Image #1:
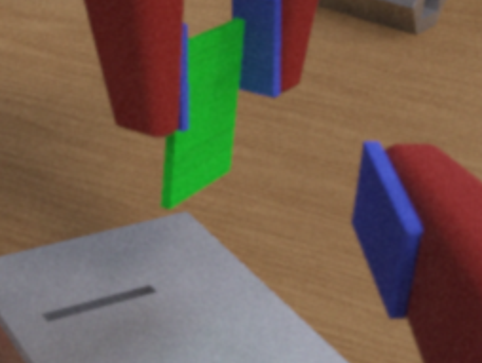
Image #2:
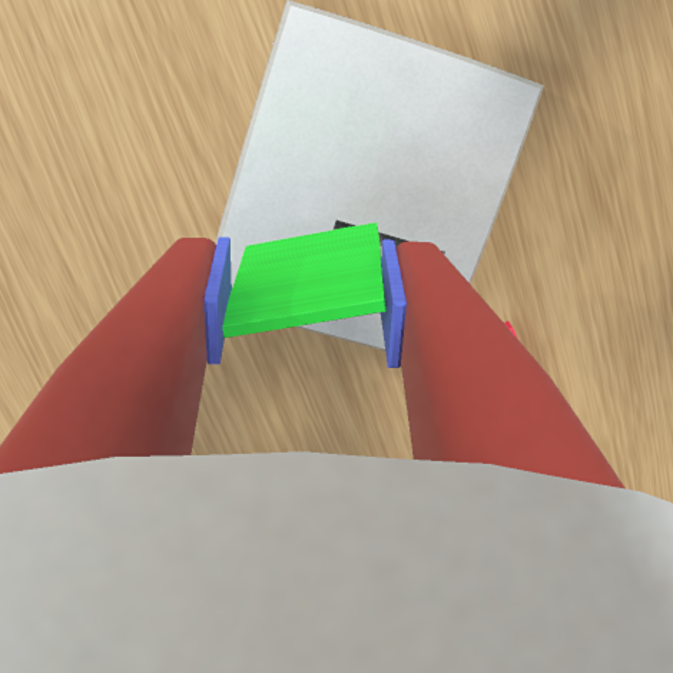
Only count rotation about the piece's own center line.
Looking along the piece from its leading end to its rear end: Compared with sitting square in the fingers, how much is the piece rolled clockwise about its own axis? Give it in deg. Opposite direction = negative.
13
